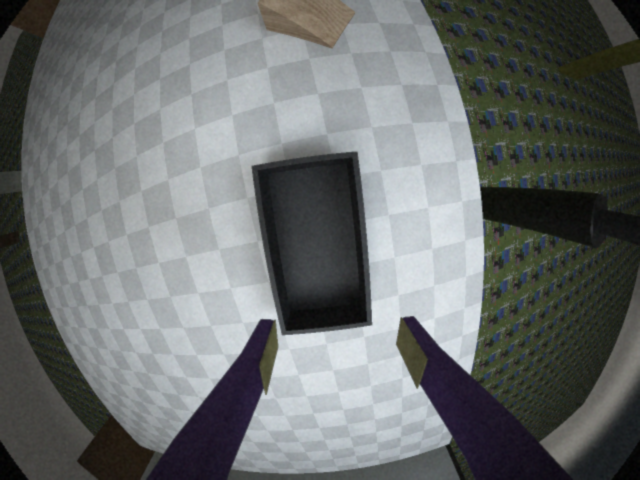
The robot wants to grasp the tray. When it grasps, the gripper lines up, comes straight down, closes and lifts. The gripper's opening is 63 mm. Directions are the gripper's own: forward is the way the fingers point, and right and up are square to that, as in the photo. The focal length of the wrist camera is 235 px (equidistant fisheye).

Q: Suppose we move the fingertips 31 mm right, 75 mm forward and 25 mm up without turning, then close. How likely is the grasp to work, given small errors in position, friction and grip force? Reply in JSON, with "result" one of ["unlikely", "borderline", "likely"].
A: {"result": "likely"}
